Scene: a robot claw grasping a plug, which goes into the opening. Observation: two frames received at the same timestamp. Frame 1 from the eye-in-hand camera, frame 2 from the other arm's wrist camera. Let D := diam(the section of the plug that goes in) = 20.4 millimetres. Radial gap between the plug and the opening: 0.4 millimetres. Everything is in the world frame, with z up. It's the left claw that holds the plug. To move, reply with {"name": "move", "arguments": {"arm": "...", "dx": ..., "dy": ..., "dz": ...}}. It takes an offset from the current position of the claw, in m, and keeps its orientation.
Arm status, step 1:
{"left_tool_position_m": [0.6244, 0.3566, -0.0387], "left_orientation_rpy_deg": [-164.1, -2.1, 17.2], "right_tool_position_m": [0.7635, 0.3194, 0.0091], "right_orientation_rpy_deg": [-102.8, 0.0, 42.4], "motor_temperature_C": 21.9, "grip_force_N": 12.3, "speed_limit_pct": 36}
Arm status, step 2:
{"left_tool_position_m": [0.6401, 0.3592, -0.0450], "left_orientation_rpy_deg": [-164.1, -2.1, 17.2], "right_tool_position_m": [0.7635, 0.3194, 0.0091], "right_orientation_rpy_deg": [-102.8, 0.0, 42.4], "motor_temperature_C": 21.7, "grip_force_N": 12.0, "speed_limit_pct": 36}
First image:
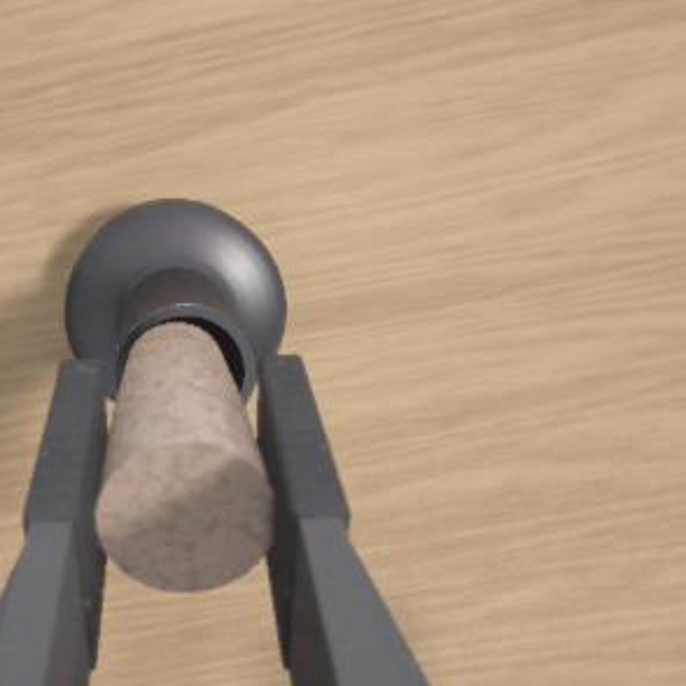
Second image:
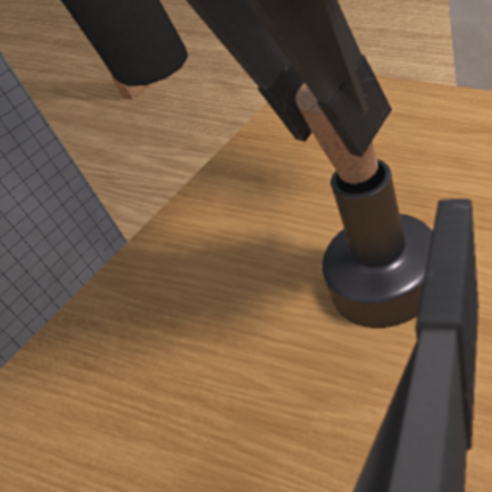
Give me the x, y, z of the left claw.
[0.6401, 0.3592, -0.0450]

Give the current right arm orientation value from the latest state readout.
[-102.8, 0.0, 42.4]

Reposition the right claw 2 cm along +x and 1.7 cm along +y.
{"name": "move", "arguments": {"arm": "right", "dx": 0.0200, "dy": 0.0170, "dz": 0.0000}}

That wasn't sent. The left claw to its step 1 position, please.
{"name": "move", "arguments": {"arm": "left", "dx": -0.0157, "dy": -0.0026, "dz": 0.0063}}
